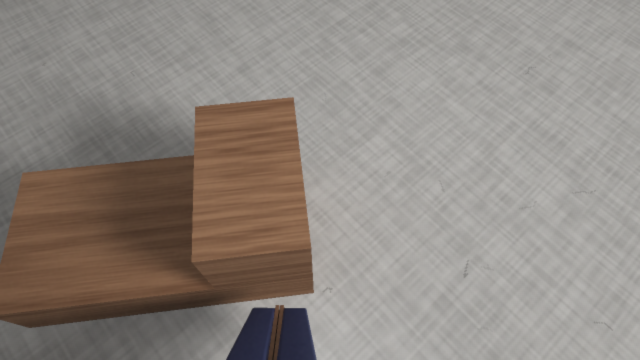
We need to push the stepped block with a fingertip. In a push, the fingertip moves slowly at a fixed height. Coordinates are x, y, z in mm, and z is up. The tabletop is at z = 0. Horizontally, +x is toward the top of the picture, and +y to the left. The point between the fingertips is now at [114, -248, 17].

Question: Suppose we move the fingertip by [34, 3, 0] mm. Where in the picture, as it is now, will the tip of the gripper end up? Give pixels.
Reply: [273, 201]

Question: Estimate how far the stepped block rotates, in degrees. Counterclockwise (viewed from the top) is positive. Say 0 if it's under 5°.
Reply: 26
